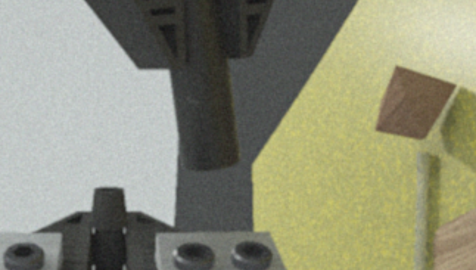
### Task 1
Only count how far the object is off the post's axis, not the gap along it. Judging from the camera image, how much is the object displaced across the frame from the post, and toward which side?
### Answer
19.9 mm toward the right

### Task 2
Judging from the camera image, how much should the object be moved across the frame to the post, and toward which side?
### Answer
19.9 mm toward the left

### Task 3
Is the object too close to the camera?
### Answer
No.

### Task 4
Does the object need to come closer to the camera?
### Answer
Yes.

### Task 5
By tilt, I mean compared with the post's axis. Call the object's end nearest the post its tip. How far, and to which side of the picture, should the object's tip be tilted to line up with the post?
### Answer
8° to the left

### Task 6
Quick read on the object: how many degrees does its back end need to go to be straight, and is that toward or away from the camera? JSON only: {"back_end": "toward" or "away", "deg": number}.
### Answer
{"back_end": "away", "deg": 3}
